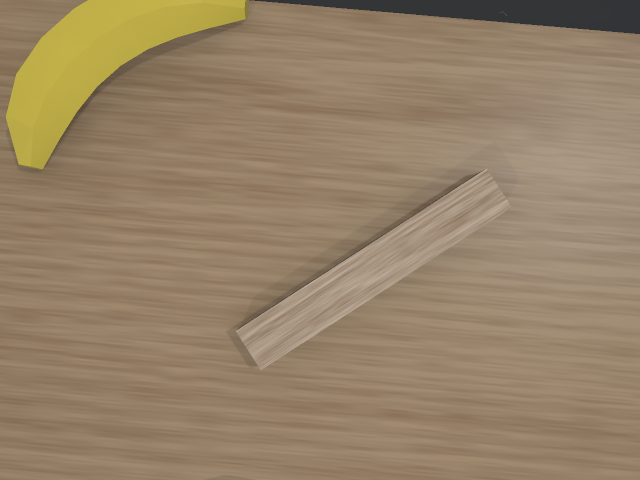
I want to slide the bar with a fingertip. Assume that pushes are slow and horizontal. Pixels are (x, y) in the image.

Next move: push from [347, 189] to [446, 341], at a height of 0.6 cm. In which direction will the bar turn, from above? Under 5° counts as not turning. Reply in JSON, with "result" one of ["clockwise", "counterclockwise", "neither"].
{"result": "clockwise"}
